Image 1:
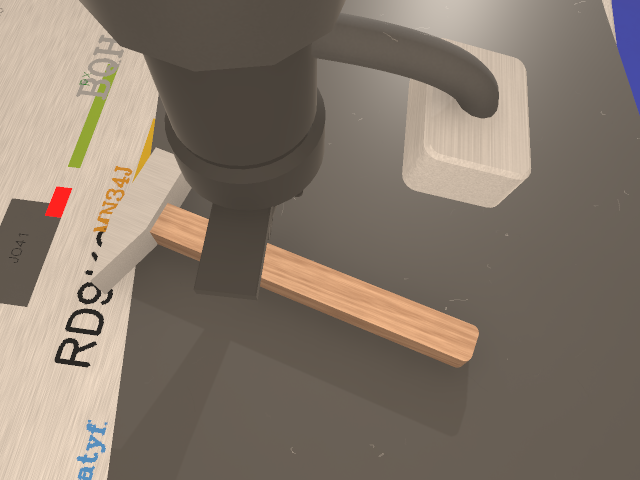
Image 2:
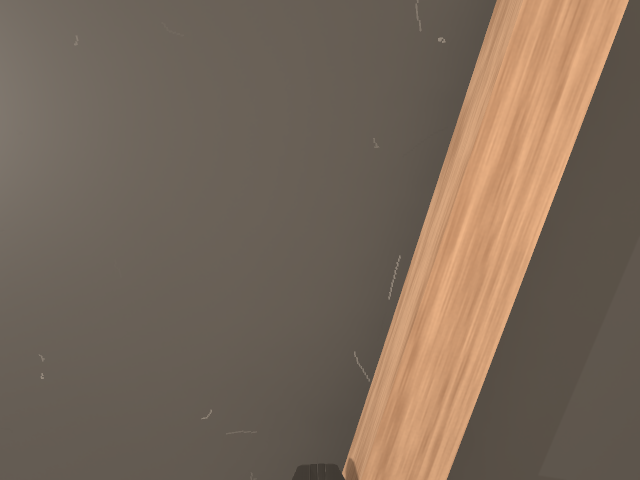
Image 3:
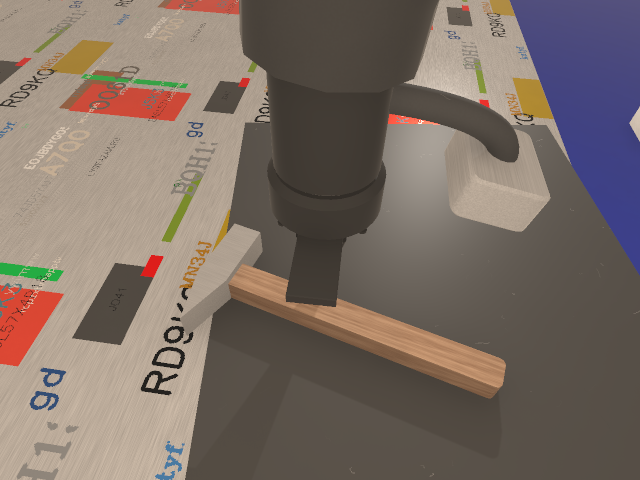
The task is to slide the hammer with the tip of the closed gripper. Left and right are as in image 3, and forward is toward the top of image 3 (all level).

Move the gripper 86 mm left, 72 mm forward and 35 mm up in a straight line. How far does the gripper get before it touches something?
All the way
